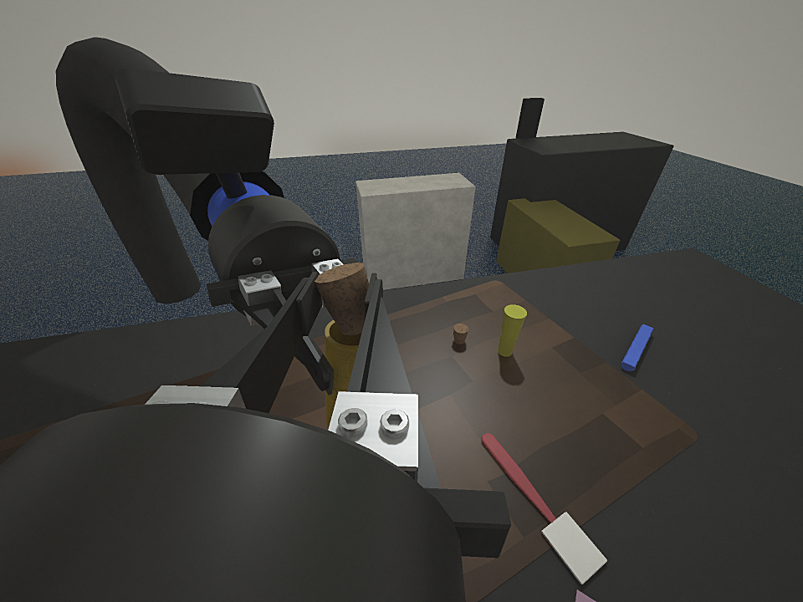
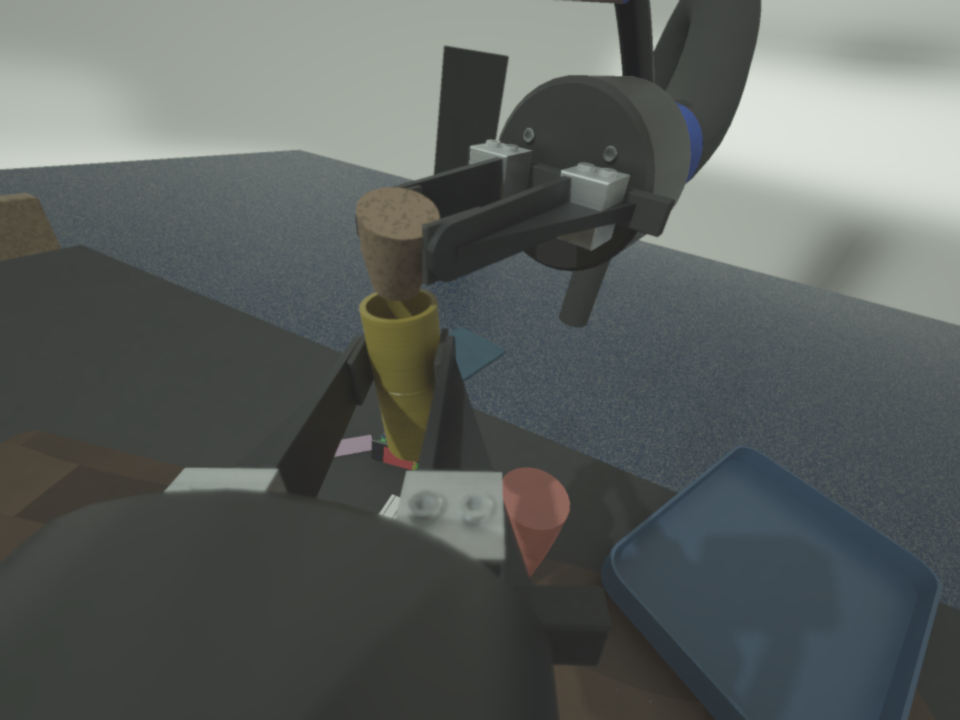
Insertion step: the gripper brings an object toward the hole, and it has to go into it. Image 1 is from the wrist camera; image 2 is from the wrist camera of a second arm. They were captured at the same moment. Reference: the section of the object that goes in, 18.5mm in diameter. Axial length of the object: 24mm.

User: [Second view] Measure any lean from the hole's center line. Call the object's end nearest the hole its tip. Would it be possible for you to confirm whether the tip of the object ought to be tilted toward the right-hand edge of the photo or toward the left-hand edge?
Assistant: It ought to be tilted toward the right-hand edge.
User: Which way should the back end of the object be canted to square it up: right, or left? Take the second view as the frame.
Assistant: It should be canted left.
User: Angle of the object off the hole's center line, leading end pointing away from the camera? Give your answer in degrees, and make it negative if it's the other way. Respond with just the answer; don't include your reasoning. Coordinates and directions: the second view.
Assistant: 22.3
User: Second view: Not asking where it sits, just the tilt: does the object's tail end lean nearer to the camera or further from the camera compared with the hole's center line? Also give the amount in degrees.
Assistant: nearer, 22.3°
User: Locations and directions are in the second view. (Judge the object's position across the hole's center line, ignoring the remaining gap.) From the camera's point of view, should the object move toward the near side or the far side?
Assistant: Toward the near side.
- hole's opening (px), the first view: [351, 331]
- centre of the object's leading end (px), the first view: [358, 326]
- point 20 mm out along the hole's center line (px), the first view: [353, 290]
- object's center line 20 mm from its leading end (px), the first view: [342, 281]
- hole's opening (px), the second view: [398, 303]
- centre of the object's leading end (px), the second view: [396, 282]
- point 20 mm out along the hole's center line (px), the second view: [389, 233]
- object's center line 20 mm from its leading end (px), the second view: [398, 225]
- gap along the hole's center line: 5 mm
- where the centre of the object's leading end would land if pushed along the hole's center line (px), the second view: [398, 297]
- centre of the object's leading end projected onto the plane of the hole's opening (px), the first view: [357, 335]
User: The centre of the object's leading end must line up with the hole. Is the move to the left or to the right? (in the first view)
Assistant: left
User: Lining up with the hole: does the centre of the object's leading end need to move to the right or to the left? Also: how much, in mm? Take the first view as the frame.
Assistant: left, 2 mm
